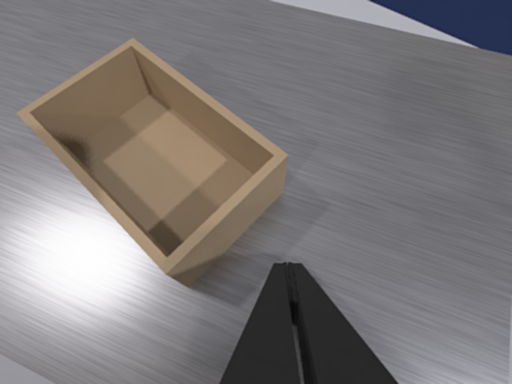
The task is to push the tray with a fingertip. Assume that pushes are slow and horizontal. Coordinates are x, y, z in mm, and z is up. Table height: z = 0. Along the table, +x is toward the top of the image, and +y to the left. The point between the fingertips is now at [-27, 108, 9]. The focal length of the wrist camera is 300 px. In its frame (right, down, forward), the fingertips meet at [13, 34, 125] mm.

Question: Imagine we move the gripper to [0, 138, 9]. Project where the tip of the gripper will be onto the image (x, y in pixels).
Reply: [218, 212]

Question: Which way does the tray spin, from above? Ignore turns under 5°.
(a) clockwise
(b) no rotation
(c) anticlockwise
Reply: b
